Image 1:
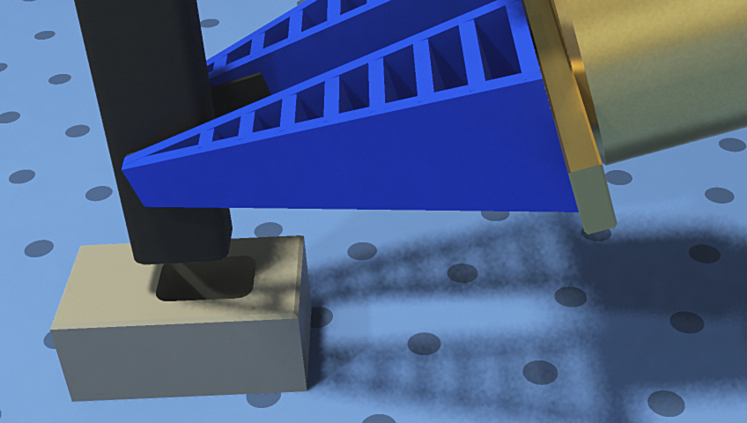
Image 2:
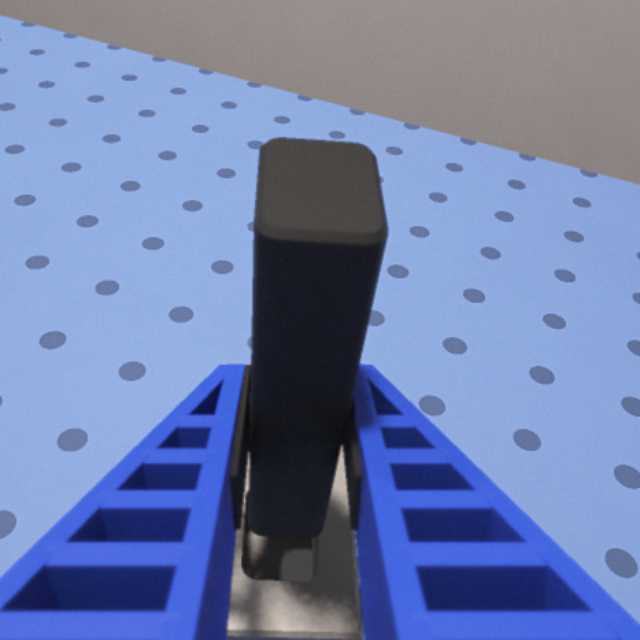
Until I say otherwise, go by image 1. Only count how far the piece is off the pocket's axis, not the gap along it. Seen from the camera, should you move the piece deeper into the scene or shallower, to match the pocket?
Shallower

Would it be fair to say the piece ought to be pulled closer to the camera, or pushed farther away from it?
pulled

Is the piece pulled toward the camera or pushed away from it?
pushed

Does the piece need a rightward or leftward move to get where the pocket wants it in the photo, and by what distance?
Rightward, 4.0 mm

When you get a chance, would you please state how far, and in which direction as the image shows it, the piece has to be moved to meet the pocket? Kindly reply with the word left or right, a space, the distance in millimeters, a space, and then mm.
right 4.0 mm
